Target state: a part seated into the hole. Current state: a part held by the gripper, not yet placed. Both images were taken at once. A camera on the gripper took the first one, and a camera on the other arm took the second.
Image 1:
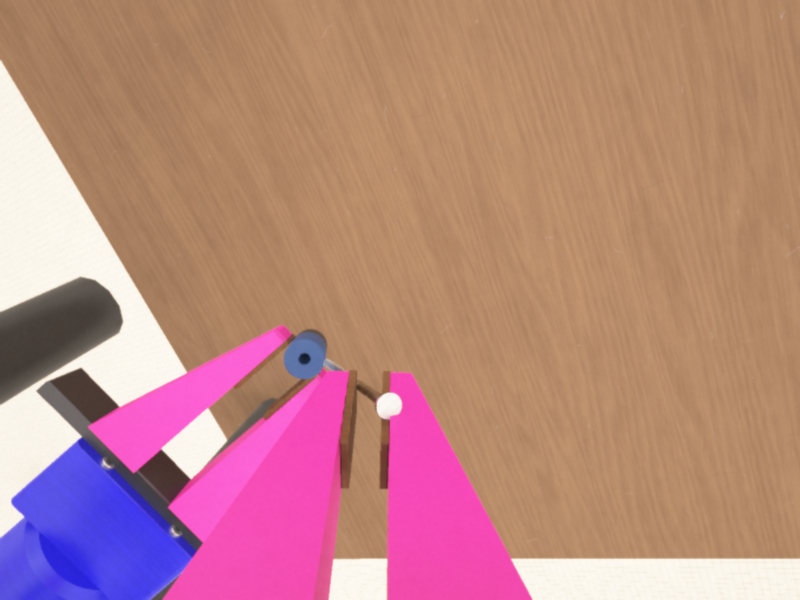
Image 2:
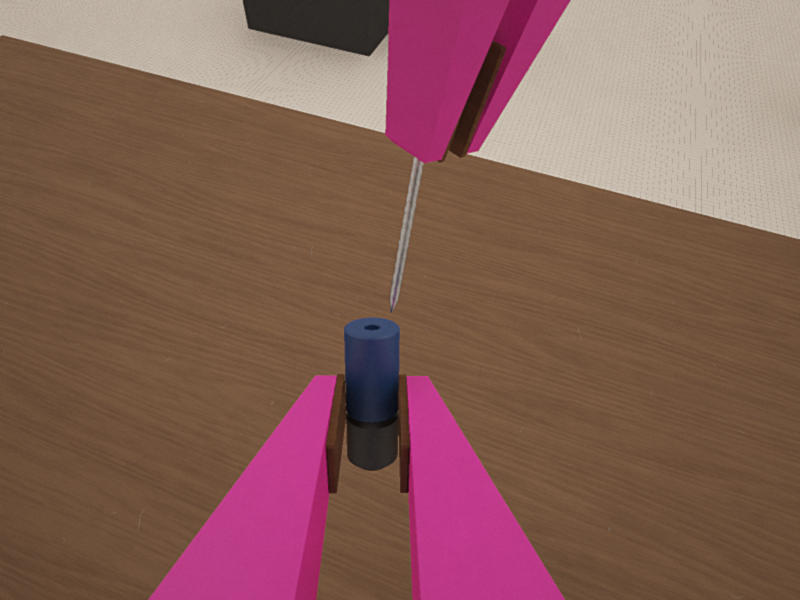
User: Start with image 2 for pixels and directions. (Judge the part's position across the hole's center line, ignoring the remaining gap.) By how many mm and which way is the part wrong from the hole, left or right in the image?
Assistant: 4.8 mm right
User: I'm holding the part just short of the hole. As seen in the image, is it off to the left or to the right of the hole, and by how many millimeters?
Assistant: To the right, 4.8 mm
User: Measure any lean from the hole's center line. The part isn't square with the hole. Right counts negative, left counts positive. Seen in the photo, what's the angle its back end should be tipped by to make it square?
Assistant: 10°
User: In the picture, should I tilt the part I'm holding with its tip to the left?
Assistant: No
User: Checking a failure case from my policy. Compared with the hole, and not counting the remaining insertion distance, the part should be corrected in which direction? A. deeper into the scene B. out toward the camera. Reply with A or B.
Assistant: B
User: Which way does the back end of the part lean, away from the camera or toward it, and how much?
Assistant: Away from the camera, 10 degrees.
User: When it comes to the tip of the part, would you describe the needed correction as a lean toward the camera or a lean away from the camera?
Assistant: Away
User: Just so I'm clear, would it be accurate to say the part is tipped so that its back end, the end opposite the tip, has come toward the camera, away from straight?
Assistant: No
